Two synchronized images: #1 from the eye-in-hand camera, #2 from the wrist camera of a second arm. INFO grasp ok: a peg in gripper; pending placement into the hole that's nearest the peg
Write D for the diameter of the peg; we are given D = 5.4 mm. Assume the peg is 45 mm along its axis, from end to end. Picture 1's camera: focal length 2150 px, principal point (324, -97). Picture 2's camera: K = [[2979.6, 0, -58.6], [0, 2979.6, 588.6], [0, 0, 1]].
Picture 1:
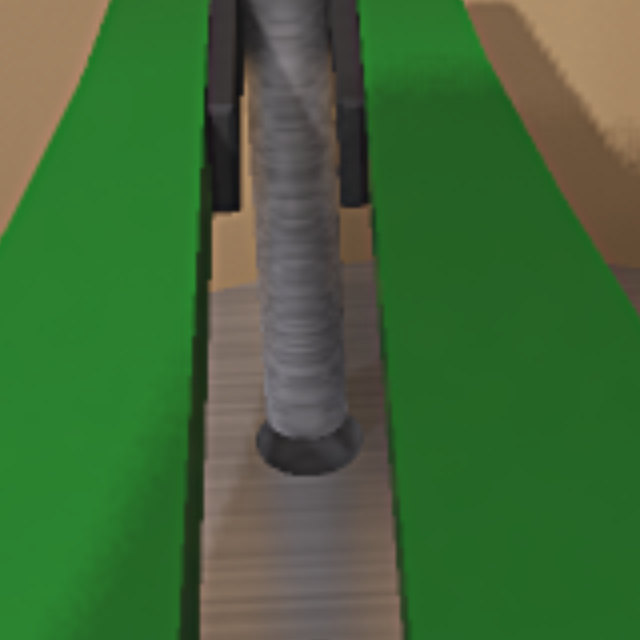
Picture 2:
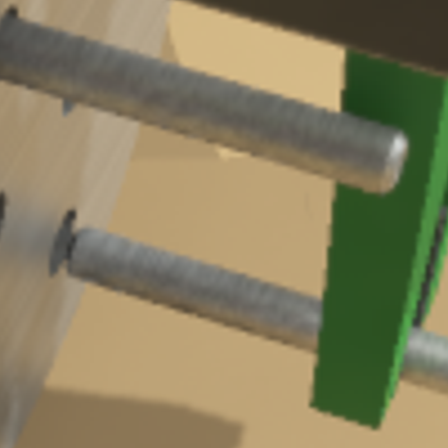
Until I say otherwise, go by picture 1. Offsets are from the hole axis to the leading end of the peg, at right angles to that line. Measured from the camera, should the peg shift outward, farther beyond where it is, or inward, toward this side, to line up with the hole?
Inward
